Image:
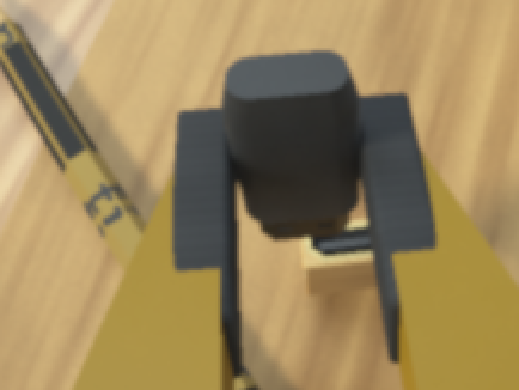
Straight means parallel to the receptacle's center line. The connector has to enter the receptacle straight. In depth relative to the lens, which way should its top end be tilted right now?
Toward the lens
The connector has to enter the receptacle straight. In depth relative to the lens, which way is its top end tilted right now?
Away from the lens
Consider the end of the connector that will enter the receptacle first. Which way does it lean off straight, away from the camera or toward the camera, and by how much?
Toward the camera, 2°
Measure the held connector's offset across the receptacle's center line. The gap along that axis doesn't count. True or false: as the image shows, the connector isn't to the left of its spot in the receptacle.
False
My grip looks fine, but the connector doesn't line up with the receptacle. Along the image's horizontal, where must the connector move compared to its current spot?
To the right of it.
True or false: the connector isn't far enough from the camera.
True
